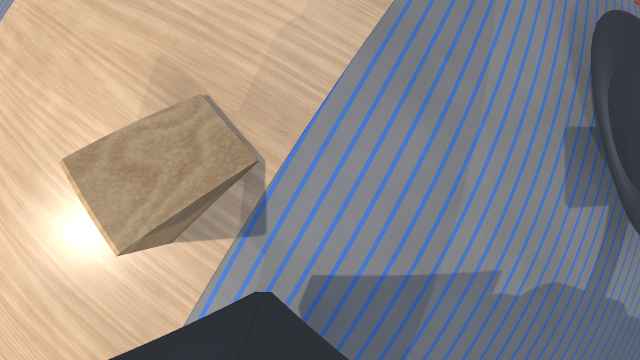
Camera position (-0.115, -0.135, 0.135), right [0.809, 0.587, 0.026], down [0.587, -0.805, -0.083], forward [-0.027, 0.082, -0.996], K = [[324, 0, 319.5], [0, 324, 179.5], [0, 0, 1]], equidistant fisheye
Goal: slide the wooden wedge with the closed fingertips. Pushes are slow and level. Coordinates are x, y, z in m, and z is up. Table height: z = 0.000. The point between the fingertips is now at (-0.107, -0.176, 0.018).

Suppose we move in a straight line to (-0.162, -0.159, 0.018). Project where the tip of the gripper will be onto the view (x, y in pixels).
(177, 182)

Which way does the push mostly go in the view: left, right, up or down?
up

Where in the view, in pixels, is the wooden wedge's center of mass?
(157, 177)

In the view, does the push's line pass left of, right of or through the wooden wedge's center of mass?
Right of it

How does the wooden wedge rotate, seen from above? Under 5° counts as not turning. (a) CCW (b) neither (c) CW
a

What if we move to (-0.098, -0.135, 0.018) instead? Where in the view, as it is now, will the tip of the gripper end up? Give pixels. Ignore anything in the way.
(350, 234)

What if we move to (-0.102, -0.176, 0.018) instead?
(277, 314)

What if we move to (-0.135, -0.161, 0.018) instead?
(228, 232)
